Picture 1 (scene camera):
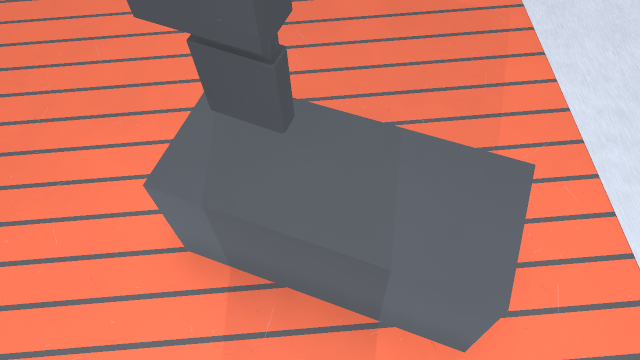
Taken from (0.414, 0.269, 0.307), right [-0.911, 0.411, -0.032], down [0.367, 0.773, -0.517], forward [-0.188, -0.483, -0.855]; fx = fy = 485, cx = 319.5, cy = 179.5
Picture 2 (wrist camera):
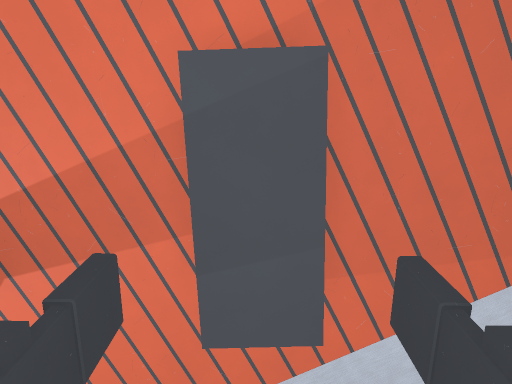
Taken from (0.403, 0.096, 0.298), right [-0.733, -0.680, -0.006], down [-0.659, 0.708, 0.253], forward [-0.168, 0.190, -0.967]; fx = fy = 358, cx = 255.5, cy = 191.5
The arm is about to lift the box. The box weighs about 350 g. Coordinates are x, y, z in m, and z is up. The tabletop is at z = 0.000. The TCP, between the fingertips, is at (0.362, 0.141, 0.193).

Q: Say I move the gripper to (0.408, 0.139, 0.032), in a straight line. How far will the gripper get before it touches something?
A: About 0.109 m

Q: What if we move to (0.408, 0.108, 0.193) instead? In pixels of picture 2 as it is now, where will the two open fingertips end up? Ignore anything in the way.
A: (62, 115) and (370, 118)

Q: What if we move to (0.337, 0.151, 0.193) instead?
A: (159, 352) and (418, 355)

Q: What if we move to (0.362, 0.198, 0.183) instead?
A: (38, 374) and (270, 377)
